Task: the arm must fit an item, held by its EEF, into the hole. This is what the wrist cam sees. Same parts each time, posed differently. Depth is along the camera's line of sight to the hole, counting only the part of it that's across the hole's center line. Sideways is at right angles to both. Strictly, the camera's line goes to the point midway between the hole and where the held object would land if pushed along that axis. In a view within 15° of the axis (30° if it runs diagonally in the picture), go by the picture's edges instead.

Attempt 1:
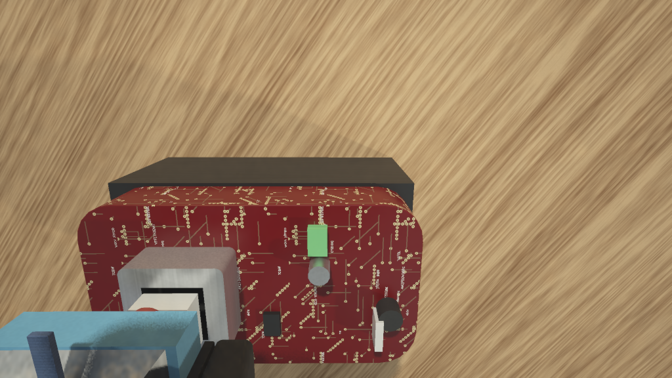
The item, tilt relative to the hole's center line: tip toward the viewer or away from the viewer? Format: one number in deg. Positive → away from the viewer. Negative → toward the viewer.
0

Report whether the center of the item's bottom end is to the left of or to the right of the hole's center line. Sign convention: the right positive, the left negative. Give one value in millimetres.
0.0
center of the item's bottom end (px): [174, 315]
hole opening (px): [175, 314]
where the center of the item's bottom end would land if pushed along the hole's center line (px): [175, 314]
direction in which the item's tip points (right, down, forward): [-0.01, -0.27, 0.96]

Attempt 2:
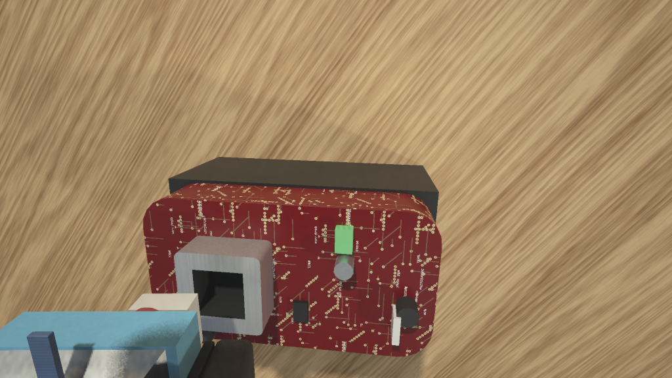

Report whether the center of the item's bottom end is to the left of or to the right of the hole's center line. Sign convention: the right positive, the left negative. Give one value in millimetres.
-6.2
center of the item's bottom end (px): [174, 315]
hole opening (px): [218, 294]
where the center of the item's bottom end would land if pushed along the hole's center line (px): [203, 283]
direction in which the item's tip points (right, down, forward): [-0.01, -0.27, 0.96]

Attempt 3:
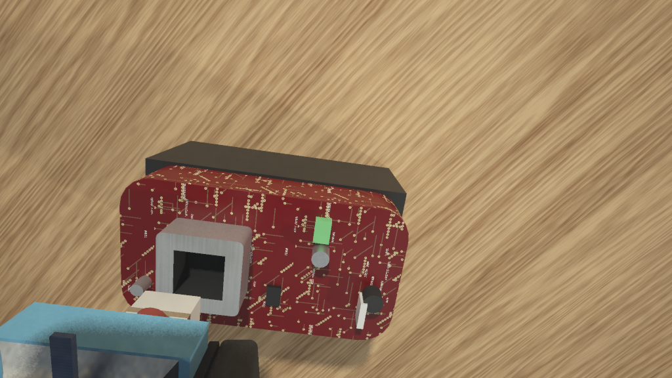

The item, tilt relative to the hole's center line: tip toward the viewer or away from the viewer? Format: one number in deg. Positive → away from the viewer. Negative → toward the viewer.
0

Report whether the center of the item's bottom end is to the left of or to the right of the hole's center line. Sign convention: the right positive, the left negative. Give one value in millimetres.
0.7
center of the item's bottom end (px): [173, 315]
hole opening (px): [198, 275]
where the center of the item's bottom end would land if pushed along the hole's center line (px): [201, 275]
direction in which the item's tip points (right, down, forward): [-0.01, -0.27, 0.96]

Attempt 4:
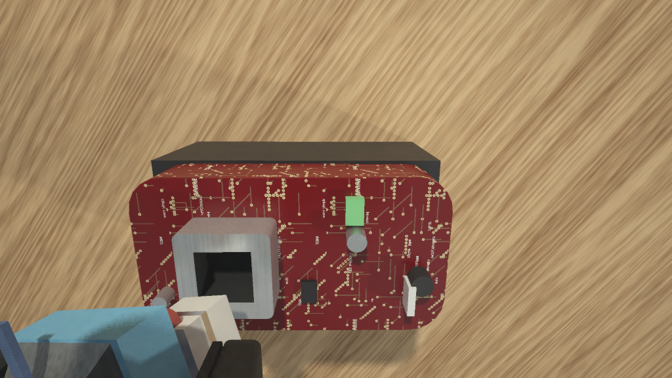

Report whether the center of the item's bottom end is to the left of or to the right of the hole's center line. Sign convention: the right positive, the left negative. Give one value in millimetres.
2.9
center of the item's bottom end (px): [214, 319]
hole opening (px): [224, 277]
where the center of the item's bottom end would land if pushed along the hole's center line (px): [225, 296]
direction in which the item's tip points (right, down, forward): [0.35, -0.25, 0.90]

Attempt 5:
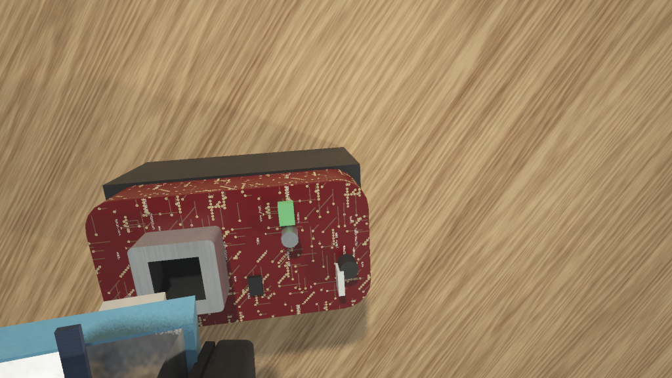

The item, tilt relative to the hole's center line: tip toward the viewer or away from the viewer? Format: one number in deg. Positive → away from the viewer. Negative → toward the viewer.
7

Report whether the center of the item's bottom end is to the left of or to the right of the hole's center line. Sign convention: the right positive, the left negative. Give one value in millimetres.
-3.9
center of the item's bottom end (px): [139, 319]
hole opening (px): [177, 281]
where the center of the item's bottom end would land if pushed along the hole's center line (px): [170, 271]
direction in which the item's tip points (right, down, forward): [-0.32, -0.24, 0.91]

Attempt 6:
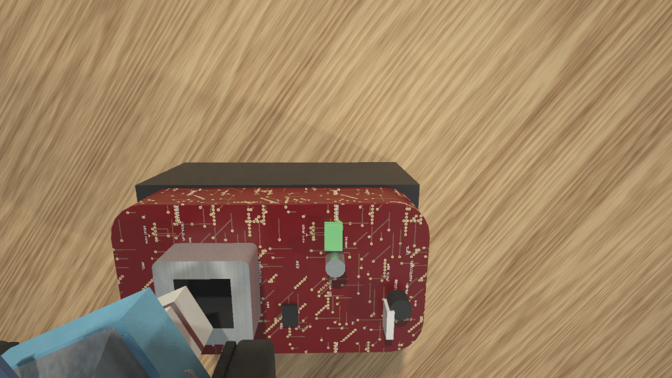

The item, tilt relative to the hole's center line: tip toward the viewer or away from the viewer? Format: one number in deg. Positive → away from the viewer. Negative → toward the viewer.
-2

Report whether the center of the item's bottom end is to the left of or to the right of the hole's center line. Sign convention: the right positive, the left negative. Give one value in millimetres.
-4.7
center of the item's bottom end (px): [177, 315]
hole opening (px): [204, 304]
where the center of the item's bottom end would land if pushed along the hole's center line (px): [189, 298]
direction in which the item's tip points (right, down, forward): [-0.01, -0.27, 0.96]

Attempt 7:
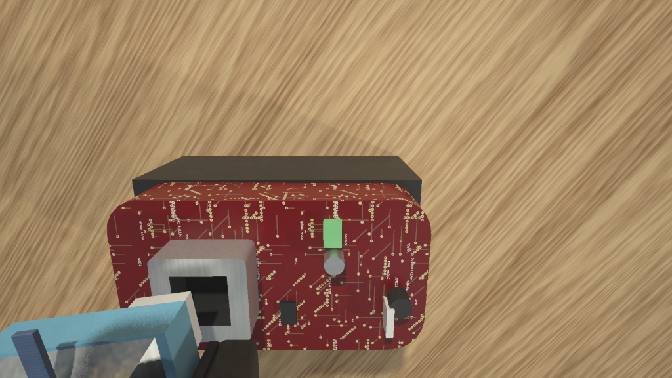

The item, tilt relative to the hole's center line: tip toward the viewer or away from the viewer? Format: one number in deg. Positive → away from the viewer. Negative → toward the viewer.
2

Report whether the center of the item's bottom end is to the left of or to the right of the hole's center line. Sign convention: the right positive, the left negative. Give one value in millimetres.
-4.7
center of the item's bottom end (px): [170, 316]
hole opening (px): [200, 301]
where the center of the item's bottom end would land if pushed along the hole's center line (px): [181, 301]
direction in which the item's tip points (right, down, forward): [-0.05, -0.25, 0.97]
